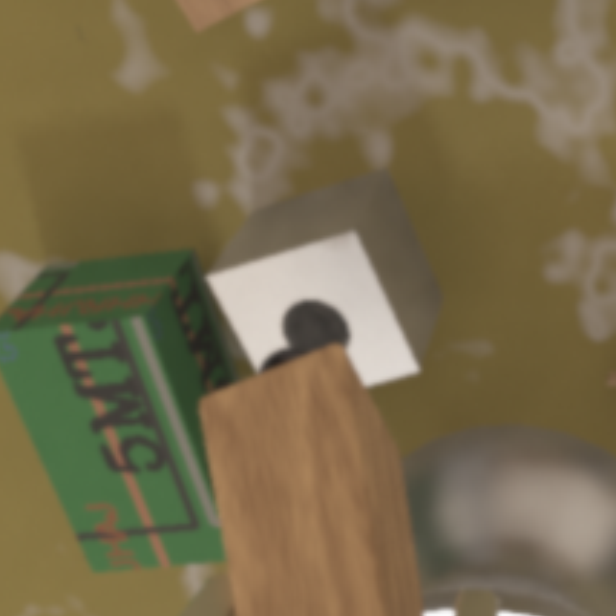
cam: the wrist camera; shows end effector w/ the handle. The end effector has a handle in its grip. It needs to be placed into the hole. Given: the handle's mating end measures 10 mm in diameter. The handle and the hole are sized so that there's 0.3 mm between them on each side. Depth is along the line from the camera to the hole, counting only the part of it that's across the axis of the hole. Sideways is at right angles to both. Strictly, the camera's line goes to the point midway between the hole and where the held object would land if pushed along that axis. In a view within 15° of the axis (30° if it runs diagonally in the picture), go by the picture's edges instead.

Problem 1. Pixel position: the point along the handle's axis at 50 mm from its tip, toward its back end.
(330, 597)

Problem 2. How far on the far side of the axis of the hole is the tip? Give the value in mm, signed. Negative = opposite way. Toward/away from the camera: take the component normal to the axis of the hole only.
-2.7

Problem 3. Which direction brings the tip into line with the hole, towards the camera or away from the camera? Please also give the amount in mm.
Away, 2.7 mm

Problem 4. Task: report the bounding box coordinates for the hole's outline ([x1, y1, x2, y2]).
[281, 299, 350, 362]

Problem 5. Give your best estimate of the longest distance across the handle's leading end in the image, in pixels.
70 px

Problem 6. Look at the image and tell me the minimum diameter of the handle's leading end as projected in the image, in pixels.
60 px

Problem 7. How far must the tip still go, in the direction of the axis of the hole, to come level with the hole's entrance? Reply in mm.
18.7 mm

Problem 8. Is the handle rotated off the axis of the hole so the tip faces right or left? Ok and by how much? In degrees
Left, 17 deg

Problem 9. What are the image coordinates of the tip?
(294, 376)

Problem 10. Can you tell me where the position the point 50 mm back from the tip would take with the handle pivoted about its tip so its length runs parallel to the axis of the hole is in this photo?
(187, 589)

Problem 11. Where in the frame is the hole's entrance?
(316, 331)
